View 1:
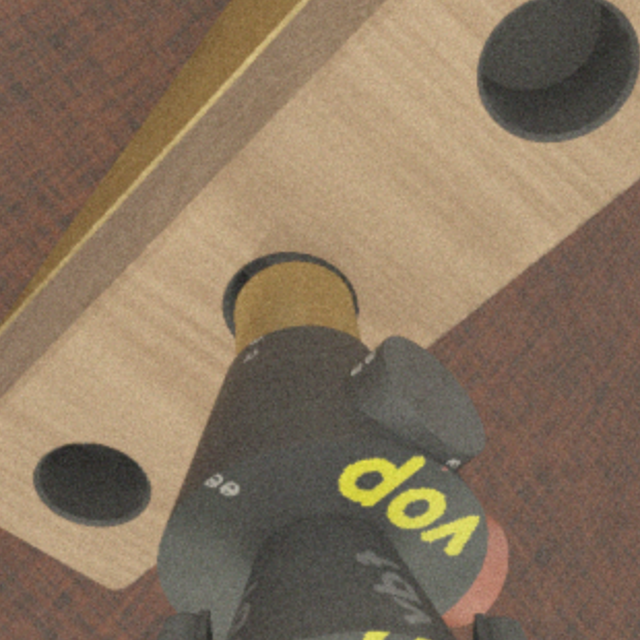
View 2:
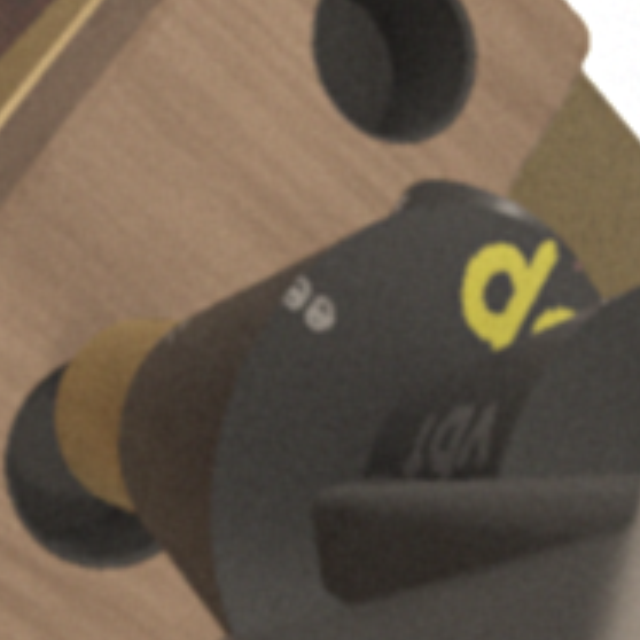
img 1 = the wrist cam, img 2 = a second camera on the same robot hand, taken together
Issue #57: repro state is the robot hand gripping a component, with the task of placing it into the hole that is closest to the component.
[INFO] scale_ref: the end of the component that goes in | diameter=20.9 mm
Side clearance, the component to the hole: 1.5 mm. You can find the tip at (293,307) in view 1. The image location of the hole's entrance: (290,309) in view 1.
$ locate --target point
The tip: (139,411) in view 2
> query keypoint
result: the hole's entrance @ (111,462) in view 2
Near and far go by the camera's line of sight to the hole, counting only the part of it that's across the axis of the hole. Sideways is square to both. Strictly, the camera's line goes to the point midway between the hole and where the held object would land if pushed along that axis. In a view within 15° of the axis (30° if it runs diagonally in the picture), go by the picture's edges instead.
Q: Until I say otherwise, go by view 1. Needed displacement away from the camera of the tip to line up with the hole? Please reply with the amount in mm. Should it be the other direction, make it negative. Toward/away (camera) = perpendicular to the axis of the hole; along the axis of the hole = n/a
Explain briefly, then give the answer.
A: View 1: tip at (293,307), hole at (290,309)
View 2: tip at (139,411), hole at (111,462)
Let g be the gap along the axis, d the offset away from view 1's camera, and s the offset to the right in view 1
s ≈ 0.6 mm
In view 1 it looks -0.4 mm out along the axis: 0.59 g + 0.81 d = -0.4
In view 2 it looks -6.3 mm across the axis (down is positive): 0.9 d - 0.43 s = -6.3
Solving: g = 8.5 mm, d = -6.7 mm
=> +6.7
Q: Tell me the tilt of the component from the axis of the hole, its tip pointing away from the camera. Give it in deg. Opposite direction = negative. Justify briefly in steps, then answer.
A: If it were straight, the component would be seen about 36° from end-on
It's seen about 38° from end-on
Its tail end leans 38 - 36 = 2° farther from the camera, so its tip points closer to the camera
=> -2
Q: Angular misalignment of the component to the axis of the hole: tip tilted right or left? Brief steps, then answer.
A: Tip at (293,307)
50 mm back along its center line: (322,545)
If it were straight, that would be at (279,537)
The difference has a component of 43.7 px right
At about 7.74 px/mm, that's 43.7 / 7.74 = 5.6 mm
Its tail end leans asin(5.6 / 50) = 6° that way, so its tip points left
=> left
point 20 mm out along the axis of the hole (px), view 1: (285,379)
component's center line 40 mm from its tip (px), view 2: (358,463)
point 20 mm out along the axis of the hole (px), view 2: (175,487)
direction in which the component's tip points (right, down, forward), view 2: [-0.58, 0.00, 0.82]
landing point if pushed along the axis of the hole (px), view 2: (114,404)
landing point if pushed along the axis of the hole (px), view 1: (295,280)
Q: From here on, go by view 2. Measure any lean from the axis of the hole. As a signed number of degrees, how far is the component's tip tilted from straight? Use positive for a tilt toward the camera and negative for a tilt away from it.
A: +7°
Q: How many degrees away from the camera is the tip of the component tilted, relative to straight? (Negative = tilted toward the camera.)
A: -7°
